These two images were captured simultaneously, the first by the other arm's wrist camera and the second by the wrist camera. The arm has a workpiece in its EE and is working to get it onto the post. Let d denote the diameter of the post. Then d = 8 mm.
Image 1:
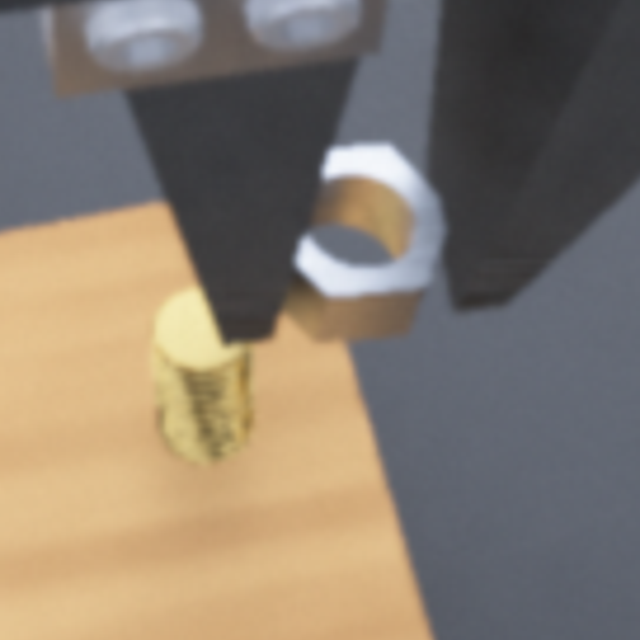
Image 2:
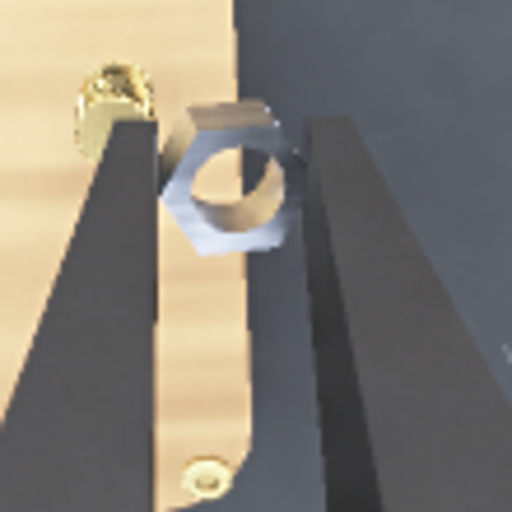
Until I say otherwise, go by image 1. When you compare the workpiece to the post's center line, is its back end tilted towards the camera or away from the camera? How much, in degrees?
Towards, 2°
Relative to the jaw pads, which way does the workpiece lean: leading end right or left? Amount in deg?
Left, 9°
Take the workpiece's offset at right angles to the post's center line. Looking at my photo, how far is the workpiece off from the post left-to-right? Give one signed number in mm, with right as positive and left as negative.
+10.9 mm
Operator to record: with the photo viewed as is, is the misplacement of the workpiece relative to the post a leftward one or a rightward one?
Rightward
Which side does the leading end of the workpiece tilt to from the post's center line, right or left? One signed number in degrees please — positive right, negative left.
-10
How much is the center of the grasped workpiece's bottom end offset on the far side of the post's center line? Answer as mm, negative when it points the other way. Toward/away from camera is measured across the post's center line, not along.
0.7
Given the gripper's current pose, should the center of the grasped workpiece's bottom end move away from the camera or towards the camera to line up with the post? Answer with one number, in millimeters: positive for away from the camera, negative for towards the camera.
-0.7
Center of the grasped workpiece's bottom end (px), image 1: (342, 271)
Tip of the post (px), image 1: (202, 326)
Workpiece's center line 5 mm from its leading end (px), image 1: (354, 234)
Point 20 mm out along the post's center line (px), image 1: (195, 164)
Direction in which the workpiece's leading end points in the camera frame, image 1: [-0.17, 0.45, 0.88]
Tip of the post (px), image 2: (113, 133)
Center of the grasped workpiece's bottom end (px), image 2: (224, 162)
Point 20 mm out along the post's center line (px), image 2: (106, 205)
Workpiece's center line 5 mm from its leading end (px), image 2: (234, 182)
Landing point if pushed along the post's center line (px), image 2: (222, 143)
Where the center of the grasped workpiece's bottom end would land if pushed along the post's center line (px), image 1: (342, 317)
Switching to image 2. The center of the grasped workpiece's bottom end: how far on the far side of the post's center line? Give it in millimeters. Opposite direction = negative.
1.0
